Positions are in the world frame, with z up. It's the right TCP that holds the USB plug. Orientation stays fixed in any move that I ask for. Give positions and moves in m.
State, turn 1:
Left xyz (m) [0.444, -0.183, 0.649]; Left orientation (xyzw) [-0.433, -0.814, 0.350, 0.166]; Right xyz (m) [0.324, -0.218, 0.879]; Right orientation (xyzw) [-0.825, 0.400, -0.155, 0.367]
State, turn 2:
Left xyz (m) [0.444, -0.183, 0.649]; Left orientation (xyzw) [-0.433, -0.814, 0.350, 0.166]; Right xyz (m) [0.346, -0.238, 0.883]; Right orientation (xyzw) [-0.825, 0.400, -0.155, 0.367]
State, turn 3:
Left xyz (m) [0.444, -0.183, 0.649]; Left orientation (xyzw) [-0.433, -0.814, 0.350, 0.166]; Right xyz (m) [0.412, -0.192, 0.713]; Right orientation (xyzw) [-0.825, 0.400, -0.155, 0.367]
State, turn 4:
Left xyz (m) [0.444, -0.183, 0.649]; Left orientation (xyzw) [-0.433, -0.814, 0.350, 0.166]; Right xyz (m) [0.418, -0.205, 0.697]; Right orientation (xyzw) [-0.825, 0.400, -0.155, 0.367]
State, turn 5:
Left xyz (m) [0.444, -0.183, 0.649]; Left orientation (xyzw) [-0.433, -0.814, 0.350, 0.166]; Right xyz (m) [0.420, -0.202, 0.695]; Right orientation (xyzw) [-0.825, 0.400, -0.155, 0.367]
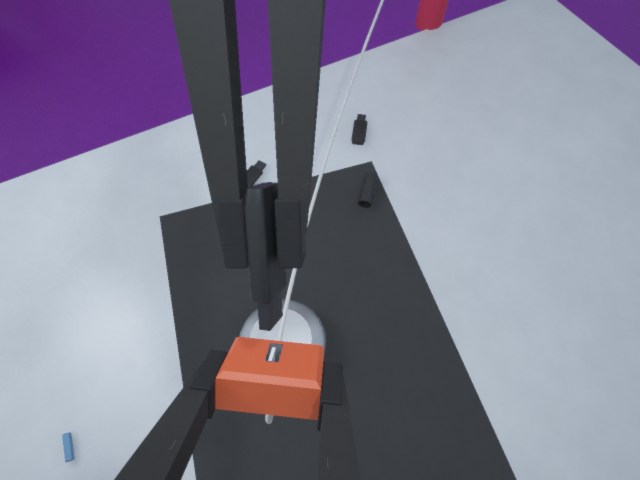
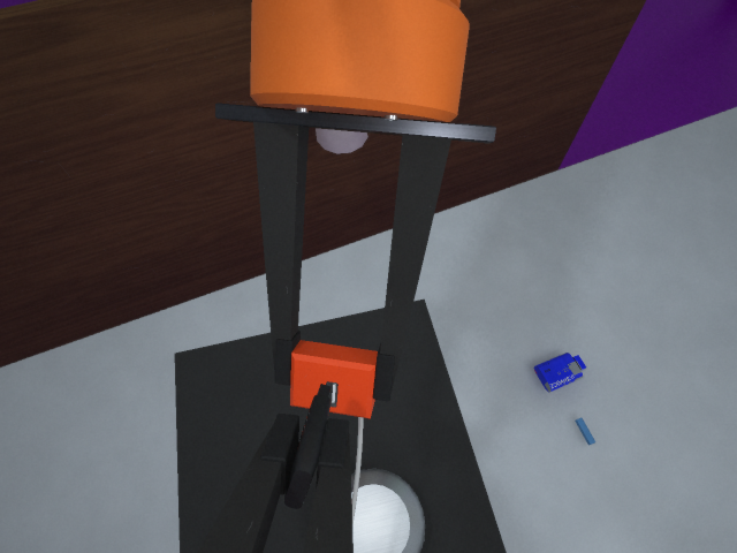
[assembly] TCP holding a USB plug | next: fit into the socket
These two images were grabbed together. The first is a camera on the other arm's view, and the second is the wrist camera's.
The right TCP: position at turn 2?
[0.346, -0.238, 0.883]

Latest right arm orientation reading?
[-0.825, 0.400, -0.155, 0.367]

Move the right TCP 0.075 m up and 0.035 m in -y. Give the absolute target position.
[0.420, -0.237, 0.770]
